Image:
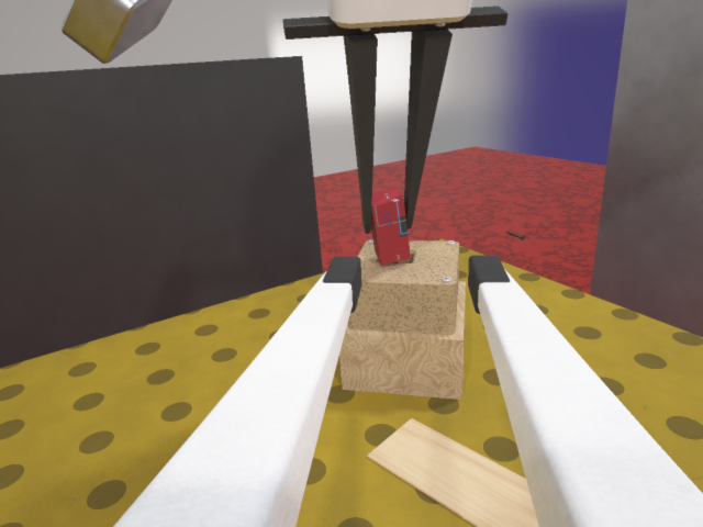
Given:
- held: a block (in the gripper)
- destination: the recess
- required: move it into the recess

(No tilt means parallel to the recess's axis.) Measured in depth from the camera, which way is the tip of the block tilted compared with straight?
Away from the camera

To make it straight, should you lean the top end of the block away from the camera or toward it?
away

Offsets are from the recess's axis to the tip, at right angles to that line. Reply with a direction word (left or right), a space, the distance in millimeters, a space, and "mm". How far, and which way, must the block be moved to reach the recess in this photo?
right 2.9 mm

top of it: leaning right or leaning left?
left

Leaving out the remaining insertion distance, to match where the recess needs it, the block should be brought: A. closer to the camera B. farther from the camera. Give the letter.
B

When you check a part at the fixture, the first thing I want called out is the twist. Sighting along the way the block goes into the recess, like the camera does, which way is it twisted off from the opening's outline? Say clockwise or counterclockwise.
counterclockwise

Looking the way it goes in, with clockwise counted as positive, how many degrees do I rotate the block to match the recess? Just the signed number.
+21
